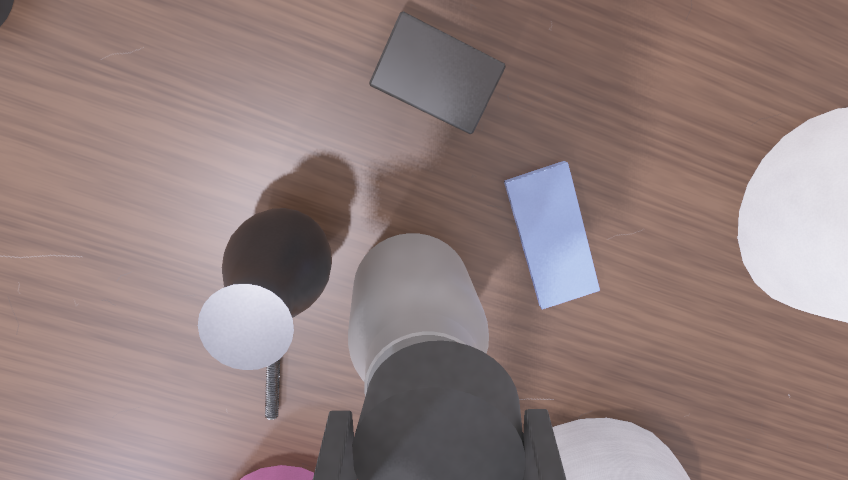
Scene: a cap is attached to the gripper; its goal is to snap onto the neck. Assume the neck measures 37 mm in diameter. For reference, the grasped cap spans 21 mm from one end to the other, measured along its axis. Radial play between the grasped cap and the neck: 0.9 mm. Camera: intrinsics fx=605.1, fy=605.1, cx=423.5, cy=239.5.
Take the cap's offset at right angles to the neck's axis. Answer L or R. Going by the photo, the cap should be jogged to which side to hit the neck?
L

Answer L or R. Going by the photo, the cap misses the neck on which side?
R

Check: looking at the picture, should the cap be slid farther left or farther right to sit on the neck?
Farther left

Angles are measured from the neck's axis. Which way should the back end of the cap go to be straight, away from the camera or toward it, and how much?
Toward the camera, 4 degrees.

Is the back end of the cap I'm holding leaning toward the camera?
No.

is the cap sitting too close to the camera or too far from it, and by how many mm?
too close to the camera, 2.1 mm

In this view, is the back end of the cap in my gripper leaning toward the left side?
Yes
